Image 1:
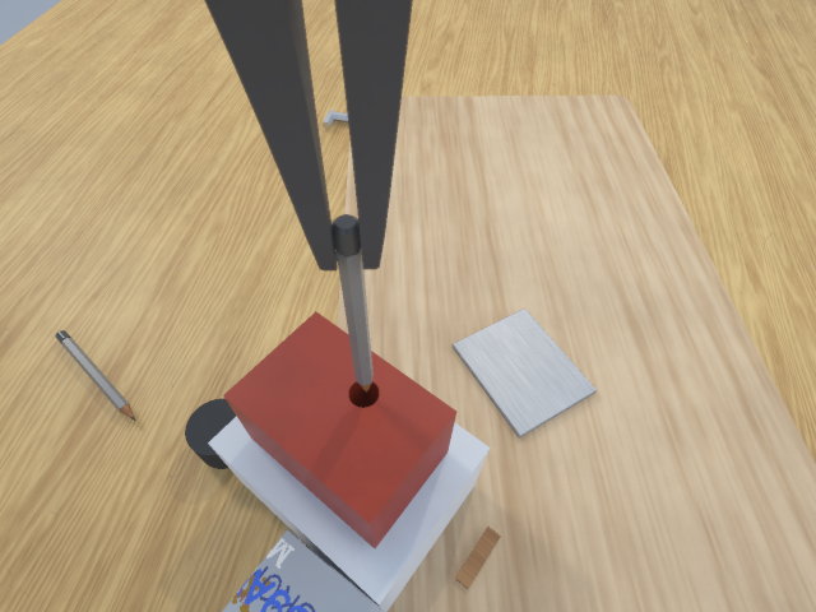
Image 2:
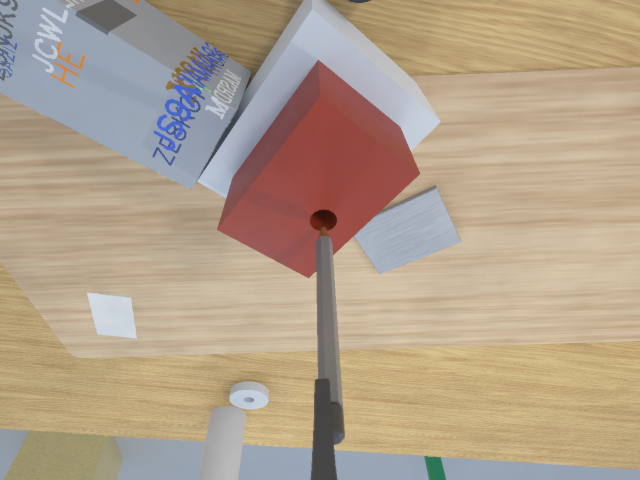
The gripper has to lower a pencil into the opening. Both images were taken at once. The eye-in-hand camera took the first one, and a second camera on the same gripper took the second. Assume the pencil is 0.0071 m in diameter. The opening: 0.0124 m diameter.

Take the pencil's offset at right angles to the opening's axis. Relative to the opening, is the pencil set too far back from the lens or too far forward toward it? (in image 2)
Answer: Too far back from the lens, 1.1 mm.
